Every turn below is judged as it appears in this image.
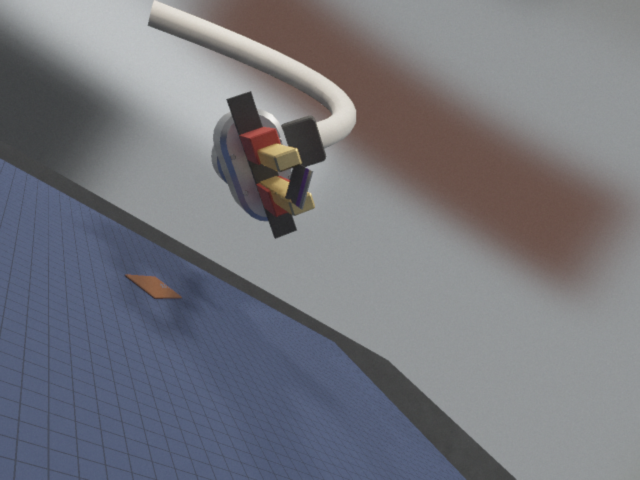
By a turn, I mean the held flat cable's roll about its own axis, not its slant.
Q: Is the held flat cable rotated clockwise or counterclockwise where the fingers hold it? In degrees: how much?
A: clockwise, 31°
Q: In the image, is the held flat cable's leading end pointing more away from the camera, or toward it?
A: toward
